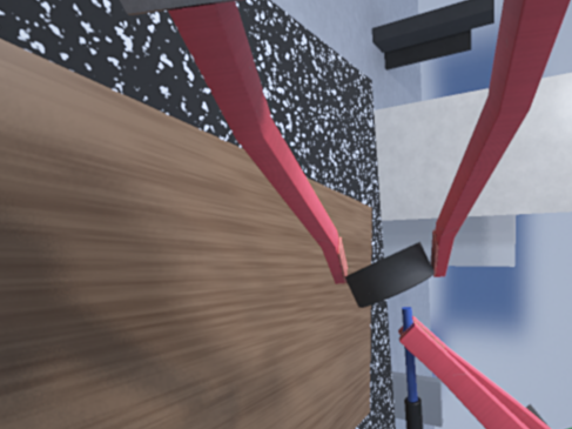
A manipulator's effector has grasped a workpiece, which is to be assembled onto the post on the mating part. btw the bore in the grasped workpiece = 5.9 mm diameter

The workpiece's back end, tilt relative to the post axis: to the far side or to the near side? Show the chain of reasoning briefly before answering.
If it were straight, the workpiece would be seen about 78° from end-on
It's seen about 84° from end-on
Its back end leans 84 - 78 = 6° to the far side, so its leading end points to the near side
Answer: far side
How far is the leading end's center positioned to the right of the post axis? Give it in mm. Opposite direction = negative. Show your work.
Leading end at (396, 290), post at (406, 307)
Gap along the axis ≈ 8.7 mm
Pushed straight on, it lands at (397, 305)
Its miss has a component of 8.9 px left
Scale that way ≈ 1.83 px/mm
Offset = 8.9 / 1.83 = 4.9 mm
Answer: -4.9
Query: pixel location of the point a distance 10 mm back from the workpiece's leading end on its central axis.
(388, 274)
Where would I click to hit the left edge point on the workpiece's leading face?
(359, 307)
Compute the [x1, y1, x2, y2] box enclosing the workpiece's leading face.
[358, 272, 435, 308]
